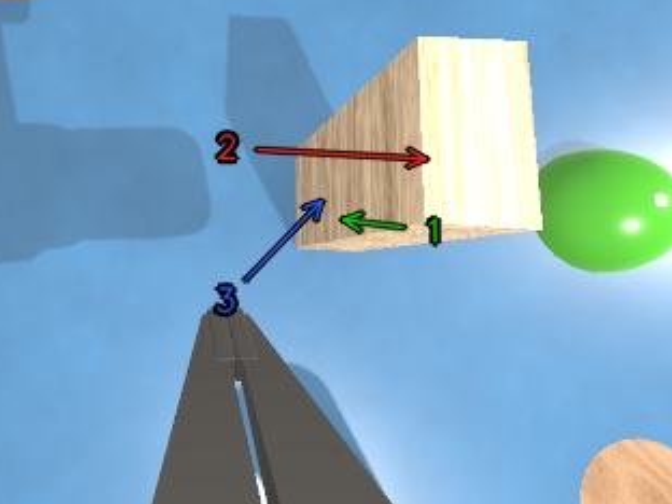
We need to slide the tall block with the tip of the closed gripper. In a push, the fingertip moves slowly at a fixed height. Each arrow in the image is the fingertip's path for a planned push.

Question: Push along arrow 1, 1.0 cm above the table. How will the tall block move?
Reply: It slides, and turns clockwise by about 30° (seen from above).
